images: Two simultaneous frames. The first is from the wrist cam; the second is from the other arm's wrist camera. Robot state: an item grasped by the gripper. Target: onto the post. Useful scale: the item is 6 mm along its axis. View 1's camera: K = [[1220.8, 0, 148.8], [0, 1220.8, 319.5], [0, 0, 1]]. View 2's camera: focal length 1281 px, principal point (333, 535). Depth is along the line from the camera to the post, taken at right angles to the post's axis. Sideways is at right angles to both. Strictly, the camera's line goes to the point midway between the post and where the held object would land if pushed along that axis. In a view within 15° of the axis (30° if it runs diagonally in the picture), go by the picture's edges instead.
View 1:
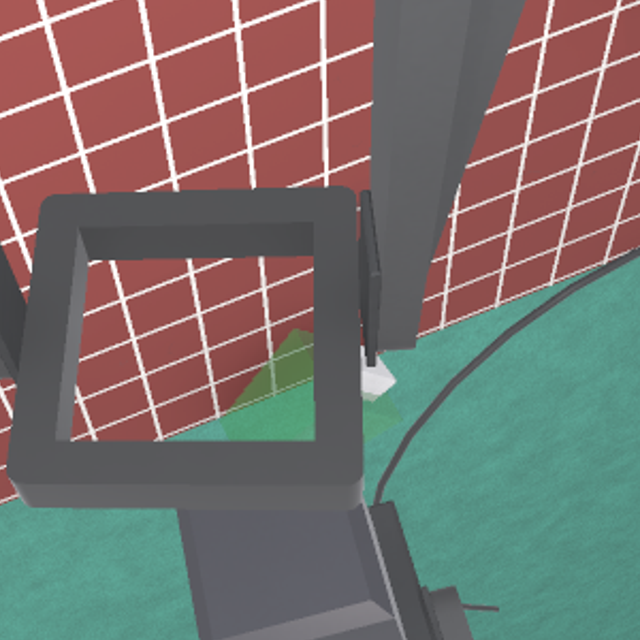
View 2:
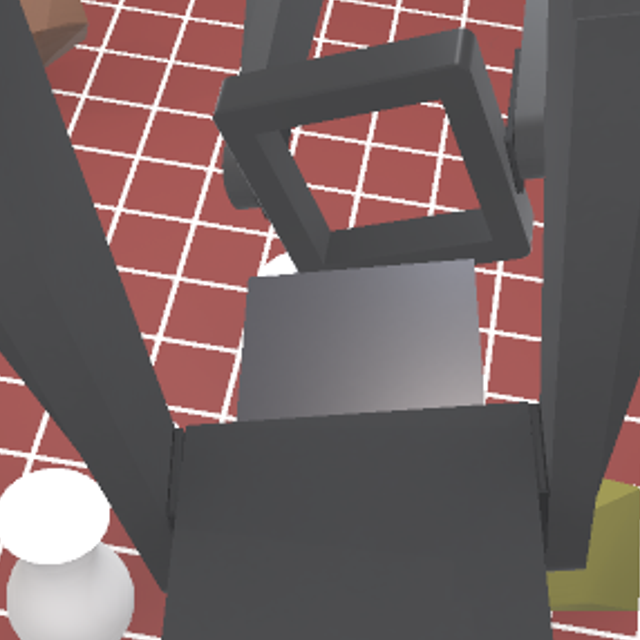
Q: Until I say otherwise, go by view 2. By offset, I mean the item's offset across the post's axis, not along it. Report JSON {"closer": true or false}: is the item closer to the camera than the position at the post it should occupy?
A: {"closer": false}
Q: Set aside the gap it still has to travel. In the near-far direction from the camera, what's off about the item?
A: It's too far from the camera.
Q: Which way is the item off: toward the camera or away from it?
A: Away from the camera, 6.1 mm.
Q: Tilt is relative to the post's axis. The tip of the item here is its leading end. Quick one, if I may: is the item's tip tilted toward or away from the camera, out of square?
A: Away
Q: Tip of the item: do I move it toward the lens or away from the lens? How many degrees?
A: Toward the lens, 8°
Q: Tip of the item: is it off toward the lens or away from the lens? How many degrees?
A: Away from the lens, 8°
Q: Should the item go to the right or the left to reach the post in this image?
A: The left
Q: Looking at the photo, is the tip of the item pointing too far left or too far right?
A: It's pointing too far left.
